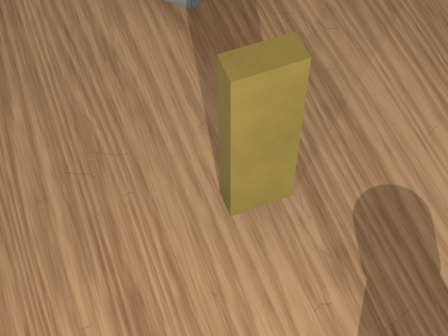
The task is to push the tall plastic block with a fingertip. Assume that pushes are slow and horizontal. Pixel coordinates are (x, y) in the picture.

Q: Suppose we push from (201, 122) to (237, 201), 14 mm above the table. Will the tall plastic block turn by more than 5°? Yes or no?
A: Yes

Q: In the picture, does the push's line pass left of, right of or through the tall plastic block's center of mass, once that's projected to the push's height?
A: Left of it

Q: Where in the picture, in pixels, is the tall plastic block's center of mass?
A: (259, 134)

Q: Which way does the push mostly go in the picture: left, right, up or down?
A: down
